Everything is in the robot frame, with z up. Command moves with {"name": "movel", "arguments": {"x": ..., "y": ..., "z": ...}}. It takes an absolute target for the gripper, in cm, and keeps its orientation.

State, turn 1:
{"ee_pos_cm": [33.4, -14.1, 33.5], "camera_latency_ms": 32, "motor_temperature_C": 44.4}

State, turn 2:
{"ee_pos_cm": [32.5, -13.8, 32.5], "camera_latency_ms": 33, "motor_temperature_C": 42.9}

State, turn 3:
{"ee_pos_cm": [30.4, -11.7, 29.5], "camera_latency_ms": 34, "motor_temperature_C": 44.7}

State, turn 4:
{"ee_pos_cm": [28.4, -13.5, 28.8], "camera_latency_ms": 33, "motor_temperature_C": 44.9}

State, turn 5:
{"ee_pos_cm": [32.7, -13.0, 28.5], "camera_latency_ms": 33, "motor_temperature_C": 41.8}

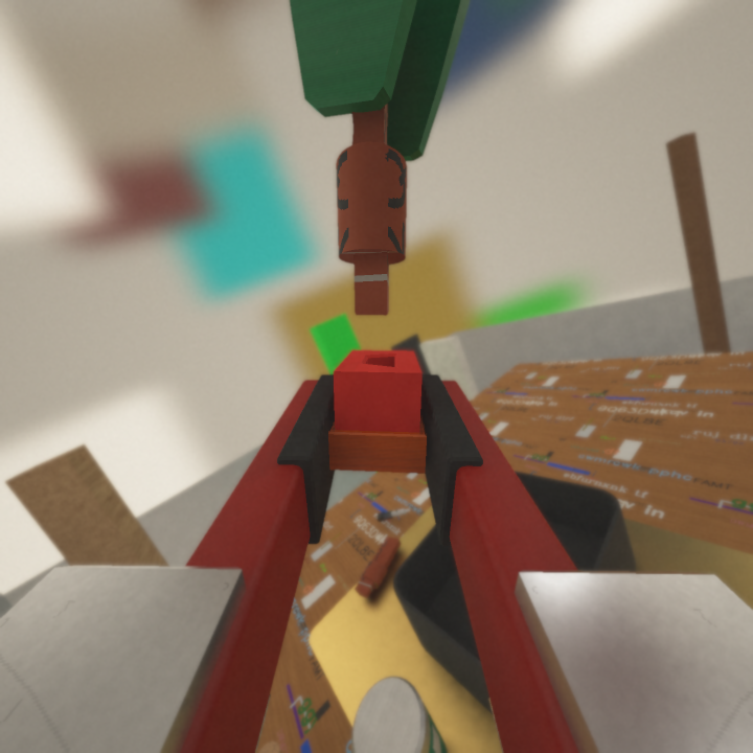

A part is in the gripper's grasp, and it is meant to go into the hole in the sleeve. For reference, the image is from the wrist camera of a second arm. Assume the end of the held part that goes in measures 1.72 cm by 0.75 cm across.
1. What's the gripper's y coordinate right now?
-13.0
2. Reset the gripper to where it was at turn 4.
{"name": "movel", "arguments": {"x": 28.4, "y": -13.5, "z": 28.8}}
